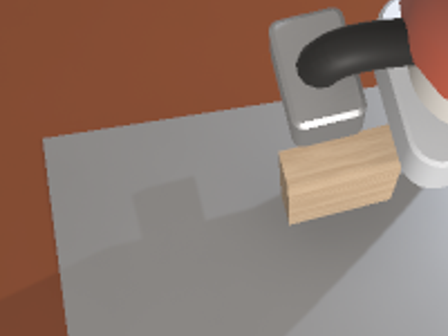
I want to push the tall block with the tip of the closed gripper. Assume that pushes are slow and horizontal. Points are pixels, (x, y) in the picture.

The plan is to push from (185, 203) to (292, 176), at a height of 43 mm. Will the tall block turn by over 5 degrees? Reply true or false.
false
